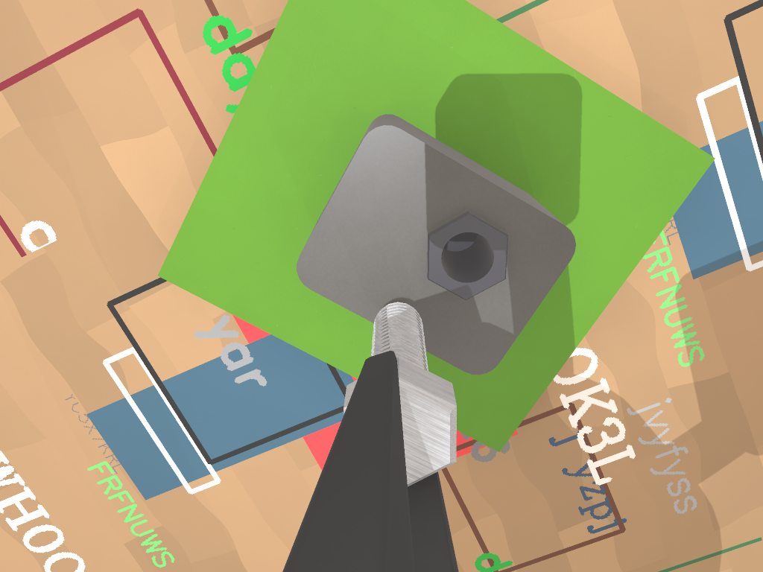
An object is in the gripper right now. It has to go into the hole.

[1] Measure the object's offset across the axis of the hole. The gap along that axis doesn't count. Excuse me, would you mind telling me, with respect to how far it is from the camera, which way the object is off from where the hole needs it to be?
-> Too far from the camera
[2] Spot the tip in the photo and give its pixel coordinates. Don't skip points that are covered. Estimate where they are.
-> (398, 324)
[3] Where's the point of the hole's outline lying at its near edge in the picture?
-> (463, 232)
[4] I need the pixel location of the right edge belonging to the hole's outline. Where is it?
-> (493, 252)
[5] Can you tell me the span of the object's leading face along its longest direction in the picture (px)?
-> 45 px
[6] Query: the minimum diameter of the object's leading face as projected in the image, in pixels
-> 41 px
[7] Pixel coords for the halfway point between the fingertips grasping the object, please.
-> (401, 409)
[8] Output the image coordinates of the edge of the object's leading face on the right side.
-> (420, 320)
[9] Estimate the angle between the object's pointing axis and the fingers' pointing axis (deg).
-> 0.0°
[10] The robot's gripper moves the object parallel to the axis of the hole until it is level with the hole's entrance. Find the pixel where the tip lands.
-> (398, 315)
